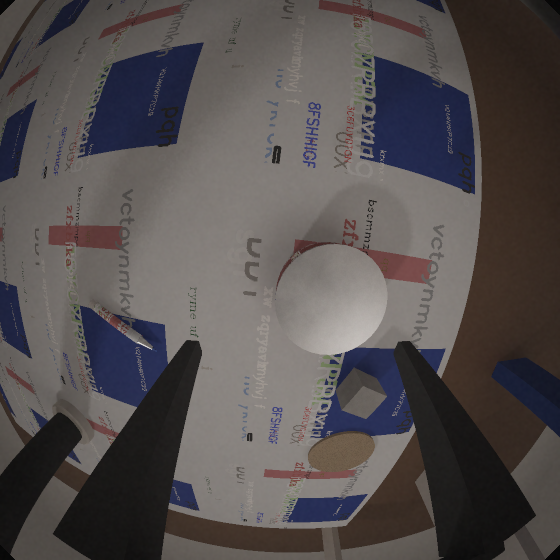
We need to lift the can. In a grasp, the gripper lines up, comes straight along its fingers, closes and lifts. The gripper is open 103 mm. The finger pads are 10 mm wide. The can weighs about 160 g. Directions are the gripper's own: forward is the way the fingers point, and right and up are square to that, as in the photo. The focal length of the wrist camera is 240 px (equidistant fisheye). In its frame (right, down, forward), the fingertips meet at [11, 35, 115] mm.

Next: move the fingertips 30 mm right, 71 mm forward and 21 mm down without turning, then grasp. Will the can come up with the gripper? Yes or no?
Yes

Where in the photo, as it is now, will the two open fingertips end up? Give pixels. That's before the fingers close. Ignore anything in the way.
[267, 299] and [390, 300]

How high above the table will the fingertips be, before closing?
19 mm

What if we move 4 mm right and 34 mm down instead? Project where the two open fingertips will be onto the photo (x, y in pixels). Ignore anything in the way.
[219, 383] and [384, 382]

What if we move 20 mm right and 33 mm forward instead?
[245, 308] and [405, 308]

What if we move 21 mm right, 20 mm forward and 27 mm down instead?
[248, 353] and [401, 350]

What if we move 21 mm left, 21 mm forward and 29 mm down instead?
[187, 349] and [342, 354]
